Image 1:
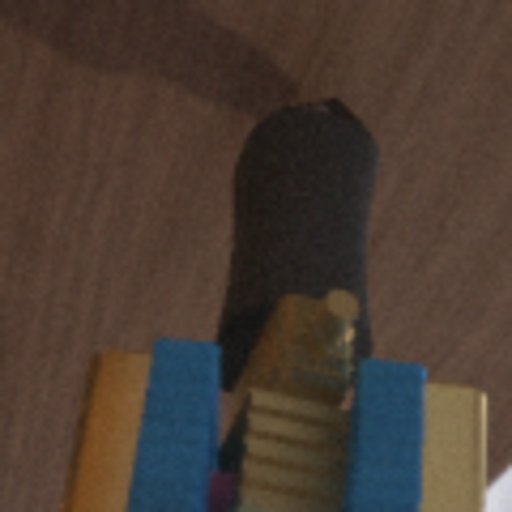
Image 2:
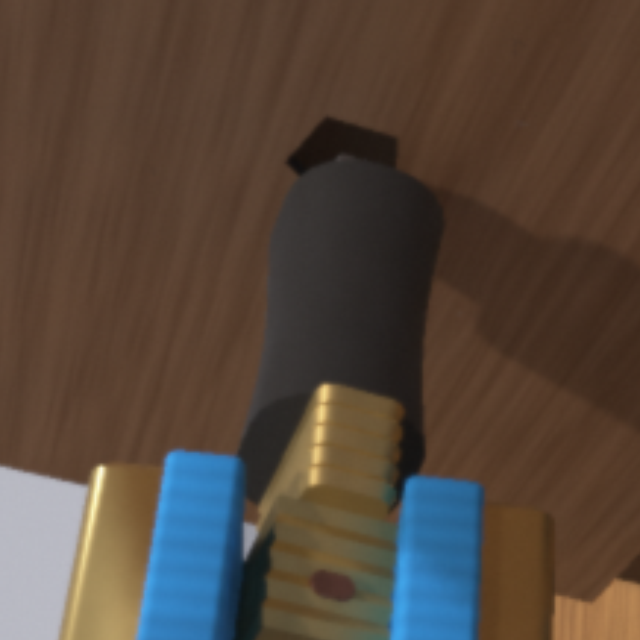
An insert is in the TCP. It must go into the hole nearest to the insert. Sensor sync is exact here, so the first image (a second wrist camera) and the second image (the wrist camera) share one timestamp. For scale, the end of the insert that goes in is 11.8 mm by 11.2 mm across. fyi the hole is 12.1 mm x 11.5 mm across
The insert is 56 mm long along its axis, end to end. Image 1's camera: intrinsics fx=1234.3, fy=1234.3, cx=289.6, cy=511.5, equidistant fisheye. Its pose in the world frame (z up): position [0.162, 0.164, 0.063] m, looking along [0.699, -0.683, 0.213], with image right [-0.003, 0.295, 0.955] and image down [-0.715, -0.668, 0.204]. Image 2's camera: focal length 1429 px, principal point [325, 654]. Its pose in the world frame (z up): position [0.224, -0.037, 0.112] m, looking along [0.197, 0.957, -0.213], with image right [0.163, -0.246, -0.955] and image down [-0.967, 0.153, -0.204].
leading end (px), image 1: [307, 135]
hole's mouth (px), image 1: [322, 131]
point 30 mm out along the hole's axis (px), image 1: [303, 319]
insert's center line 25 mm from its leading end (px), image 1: [294, 293]
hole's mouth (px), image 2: [346, 164]
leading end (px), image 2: [359, 197]
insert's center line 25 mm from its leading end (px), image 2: [336, 388]
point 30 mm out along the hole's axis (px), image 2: [321, 397]
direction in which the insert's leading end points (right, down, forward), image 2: [0.10, -0.87, 0.48]
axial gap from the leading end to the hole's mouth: 3 mm
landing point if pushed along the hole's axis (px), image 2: [361, 178]
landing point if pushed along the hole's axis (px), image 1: [309, 120]

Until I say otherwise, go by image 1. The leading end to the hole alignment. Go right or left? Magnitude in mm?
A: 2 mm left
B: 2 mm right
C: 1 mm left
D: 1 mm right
B

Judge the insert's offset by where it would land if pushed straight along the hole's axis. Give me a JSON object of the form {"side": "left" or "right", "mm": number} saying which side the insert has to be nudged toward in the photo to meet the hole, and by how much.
{"side": "right", "mm": 2}

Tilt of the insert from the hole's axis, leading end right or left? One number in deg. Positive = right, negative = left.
-1

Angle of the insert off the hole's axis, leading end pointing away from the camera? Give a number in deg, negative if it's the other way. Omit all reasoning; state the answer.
-1

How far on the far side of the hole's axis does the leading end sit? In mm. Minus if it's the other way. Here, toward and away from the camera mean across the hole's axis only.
-2

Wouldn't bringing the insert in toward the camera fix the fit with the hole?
No

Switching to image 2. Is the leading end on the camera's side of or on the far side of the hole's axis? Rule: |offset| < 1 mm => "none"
far side

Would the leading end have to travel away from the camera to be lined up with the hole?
no
